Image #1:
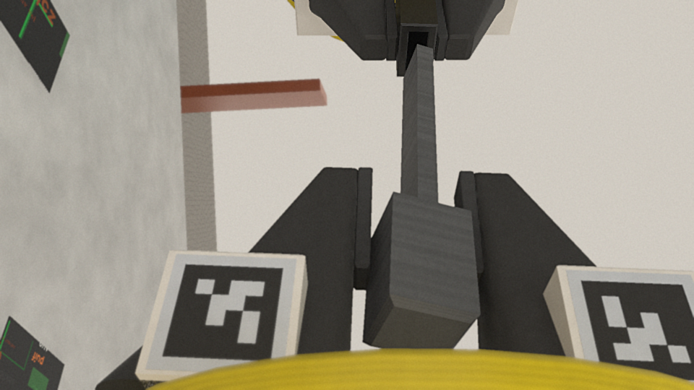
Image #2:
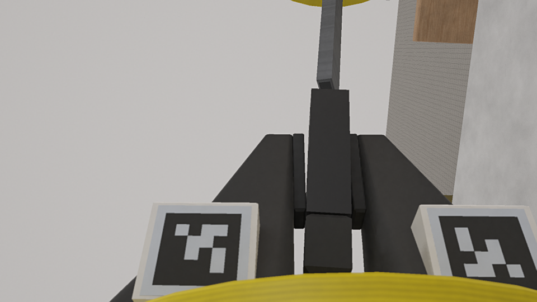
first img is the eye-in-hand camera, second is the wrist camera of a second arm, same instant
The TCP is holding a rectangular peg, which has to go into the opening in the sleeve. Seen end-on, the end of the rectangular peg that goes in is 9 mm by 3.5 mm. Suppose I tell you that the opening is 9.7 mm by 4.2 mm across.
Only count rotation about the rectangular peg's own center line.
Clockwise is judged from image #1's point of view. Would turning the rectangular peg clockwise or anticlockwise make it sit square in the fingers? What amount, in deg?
15 degrees anticlockwise
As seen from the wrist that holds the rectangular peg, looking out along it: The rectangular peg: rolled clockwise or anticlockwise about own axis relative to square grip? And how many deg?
15 degrees clockwise
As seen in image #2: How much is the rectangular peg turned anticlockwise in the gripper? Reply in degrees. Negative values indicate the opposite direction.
15
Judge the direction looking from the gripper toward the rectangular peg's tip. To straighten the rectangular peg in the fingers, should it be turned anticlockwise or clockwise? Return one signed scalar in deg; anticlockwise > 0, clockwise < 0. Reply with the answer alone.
15
